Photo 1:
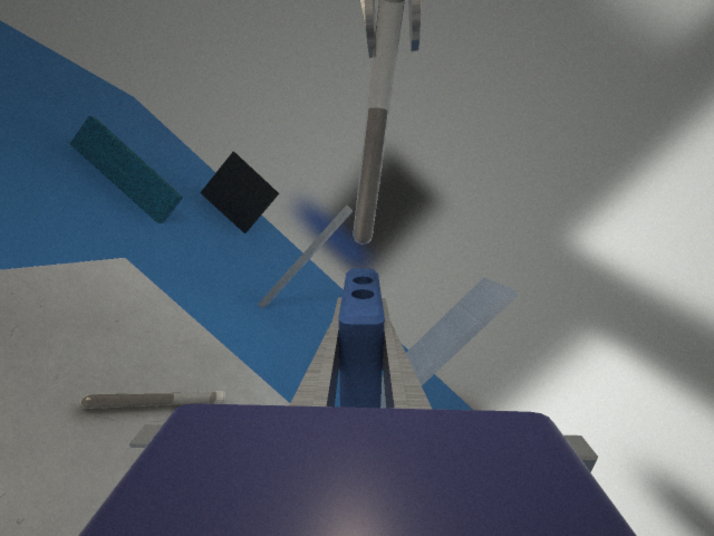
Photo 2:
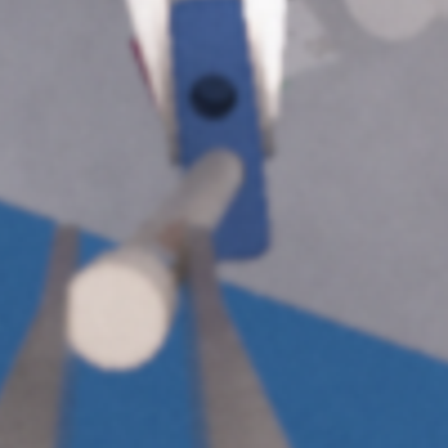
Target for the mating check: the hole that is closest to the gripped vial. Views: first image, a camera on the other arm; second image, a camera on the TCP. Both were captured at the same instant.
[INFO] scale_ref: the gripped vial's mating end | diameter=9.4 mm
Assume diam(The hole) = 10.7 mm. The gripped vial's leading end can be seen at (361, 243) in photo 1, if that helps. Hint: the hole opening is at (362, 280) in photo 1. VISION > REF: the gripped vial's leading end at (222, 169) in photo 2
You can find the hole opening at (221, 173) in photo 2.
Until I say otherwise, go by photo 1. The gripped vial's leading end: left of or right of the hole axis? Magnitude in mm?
left, 1 mm

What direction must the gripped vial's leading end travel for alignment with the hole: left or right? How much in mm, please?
right, 1 mm

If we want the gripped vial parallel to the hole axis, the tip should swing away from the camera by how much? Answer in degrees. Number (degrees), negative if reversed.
-0.3

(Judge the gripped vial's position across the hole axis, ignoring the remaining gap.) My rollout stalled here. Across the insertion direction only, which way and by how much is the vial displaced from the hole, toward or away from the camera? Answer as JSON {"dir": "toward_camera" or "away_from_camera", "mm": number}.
{"dir": "toward_camera", "mm": 4}

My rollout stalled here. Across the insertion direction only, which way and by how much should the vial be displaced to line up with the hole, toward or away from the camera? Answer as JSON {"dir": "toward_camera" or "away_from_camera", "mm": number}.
{"dir": "away_from_camera", "mm": 4}

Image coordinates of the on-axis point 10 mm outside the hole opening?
(363, 262)

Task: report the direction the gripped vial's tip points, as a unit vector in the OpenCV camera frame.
[-0.11, 0.93, 0.34]

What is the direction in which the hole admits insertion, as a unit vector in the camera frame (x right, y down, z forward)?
[-0.01, 0.94, 0.33]

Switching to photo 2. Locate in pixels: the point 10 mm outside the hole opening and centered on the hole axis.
(220, 180)

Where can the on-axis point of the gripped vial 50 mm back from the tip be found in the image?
(185, 219)

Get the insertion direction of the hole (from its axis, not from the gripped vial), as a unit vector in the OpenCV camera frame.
[0.13, -0.08, 0.99]

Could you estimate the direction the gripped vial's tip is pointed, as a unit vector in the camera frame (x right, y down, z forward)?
[0.24, -0.09, 0.97]

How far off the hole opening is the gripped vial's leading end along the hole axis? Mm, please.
21 mm

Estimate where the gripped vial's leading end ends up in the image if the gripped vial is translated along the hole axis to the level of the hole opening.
(222, 154)

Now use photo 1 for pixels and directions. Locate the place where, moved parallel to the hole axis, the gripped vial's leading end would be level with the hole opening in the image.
(361, 283)

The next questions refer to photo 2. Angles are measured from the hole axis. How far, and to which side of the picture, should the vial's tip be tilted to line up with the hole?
6.2° to the left
